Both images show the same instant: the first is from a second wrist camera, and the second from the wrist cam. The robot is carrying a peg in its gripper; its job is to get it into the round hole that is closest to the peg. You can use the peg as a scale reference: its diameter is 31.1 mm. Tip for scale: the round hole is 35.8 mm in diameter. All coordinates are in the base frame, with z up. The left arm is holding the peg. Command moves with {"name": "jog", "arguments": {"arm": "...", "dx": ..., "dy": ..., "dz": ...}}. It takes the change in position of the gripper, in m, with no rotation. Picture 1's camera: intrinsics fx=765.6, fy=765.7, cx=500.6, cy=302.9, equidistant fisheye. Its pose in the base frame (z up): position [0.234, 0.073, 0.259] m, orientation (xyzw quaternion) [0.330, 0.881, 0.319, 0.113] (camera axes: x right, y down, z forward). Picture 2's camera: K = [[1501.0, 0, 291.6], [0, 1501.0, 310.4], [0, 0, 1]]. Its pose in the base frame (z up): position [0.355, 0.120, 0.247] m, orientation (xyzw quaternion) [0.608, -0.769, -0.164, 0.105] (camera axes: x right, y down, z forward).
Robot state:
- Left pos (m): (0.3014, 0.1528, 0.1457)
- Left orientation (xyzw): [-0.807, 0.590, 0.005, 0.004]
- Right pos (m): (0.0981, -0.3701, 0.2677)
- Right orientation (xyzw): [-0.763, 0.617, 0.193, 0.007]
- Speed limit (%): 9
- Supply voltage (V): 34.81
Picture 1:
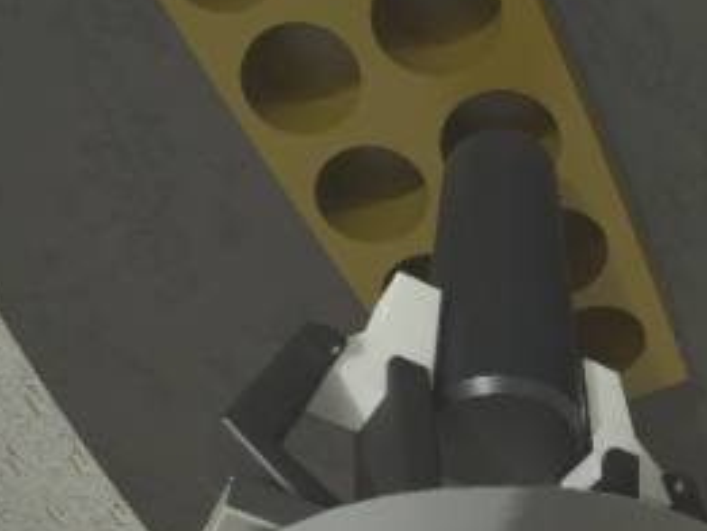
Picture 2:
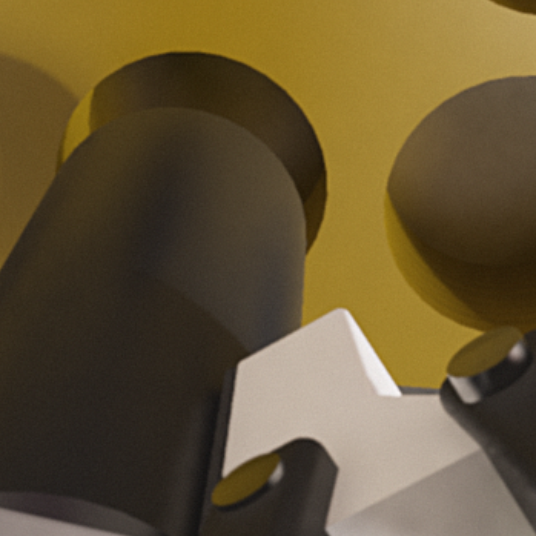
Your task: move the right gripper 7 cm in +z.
{"name": "jog", "arguments": {"arm": "right", "dx": 0.0000, "dy": 0.0000, "dz": 0.0700}}
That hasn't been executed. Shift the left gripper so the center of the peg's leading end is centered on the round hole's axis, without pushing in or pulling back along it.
{"name": "jog", "arguments": {"arm": "left", "dx": -0.0002, "dy": 0.0001, "dz": 0.0000}}
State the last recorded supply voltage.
34.81 V
